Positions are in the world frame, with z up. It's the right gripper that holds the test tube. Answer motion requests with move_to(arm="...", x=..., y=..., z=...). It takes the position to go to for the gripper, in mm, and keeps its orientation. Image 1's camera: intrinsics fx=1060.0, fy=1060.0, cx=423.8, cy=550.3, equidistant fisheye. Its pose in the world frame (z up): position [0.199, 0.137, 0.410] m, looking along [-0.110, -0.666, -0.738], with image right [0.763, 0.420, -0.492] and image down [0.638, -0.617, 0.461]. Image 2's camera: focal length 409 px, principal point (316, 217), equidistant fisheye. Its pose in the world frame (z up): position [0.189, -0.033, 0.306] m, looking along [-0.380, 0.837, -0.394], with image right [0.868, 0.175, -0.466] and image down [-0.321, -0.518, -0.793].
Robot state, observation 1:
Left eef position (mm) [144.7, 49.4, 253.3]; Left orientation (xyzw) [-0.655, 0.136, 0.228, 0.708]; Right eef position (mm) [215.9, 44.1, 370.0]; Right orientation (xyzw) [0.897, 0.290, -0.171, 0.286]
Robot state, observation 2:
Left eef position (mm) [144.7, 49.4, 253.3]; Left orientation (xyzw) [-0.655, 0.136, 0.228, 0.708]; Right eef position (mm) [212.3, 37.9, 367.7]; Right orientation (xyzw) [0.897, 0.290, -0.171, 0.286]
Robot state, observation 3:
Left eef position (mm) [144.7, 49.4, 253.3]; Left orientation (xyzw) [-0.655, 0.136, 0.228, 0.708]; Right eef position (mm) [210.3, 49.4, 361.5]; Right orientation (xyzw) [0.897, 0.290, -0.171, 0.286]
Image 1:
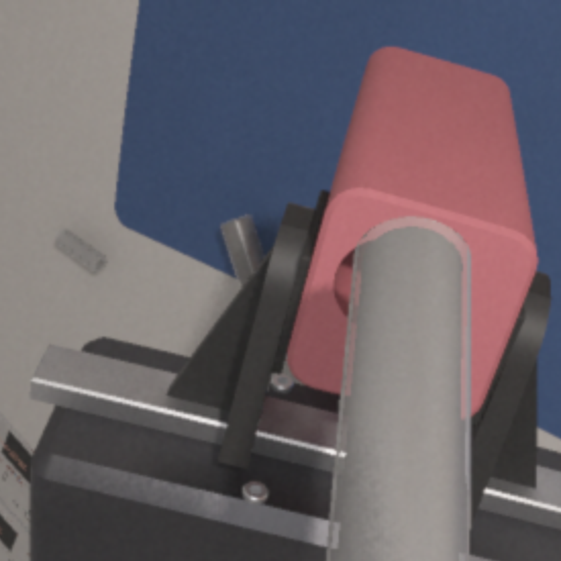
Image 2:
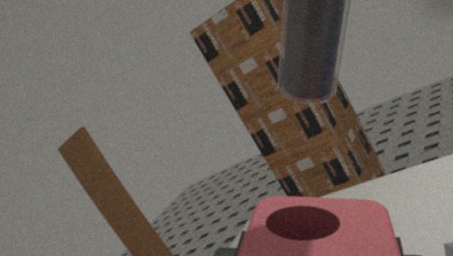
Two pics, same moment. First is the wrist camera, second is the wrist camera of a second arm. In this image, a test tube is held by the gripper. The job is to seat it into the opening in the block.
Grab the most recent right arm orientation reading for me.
[0.897, 0.290, -0.171, 0.286]
